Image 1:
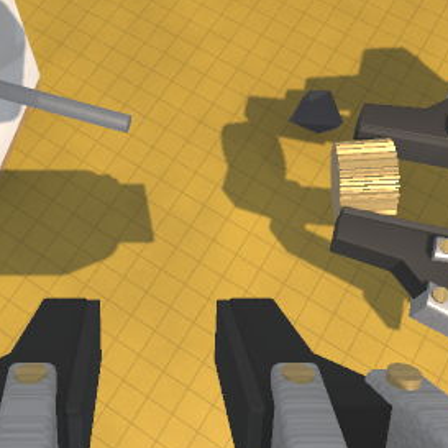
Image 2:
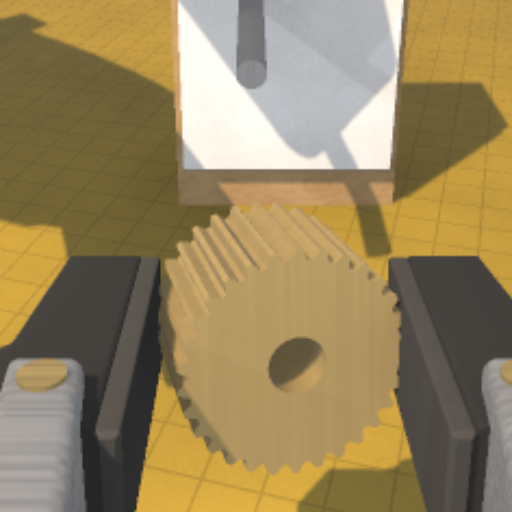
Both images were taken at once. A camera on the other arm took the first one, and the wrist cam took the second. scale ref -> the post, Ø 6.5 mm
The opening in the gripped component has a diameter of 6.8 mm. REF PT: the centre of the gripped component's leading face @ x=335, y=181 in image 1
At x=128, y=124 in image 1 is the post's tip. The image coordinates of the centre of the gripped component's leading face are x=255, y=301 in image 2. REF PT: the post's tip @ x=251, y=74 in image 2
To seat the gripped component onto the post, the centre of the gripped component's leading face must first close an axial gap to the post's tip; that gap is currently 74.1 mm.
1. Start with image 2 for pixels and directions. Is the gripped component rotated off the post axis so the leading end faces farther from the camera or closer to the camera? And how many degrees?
farther, 12 degrees
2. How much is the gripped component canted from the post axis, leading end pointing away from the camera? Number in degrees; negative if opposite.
12
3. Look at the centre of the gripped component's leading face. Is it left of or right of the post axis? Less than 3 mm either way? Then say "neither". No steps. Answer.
neither
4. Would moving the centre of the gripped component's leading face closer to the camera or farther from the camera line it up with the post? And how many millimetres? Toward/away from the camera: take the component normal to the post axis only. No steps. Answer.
closer, 1.9 mm
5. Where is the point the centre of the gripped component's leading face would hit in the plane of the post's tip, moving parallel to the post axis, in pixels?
x=253, y=83
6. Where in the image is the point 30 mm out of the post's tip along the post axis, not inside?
x=251, y=138
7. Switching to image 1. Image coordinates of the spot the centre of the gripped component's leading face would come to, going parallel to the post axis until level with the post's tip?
x=129, y=125
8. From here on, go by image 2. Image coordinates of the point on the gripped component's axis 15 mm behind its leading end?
x=290, y=355
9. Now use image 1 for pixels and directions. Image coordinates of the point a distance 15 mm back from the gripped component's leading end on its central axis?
x=382, y=179
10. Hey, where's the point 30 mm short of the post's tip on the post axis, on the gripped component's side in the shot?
x=210, y=146
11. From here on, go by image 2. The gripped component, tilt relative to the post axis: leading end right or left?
left
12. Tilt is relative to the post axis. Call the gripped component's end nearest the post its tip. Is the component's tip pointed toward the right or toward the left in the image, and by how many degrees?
Toward the left, 15°
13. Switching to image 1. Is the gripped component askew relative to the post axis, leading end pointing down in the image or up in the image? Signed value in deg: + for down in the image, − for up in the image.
19
